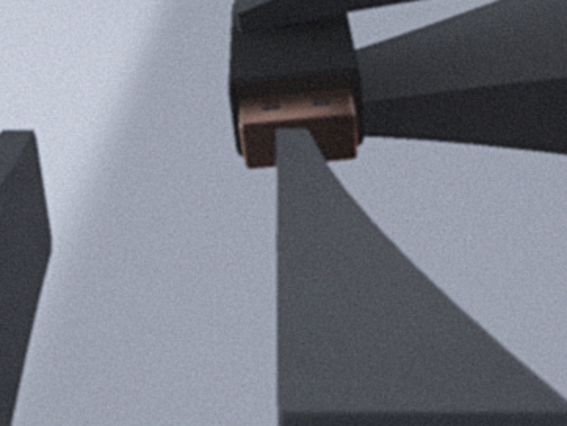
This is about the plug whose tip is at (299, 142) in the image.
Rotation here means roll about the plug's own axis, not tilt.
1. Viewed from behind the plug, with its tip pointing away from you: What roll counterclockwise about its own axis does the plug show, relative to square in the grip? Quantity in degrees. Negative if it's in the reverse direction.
+9
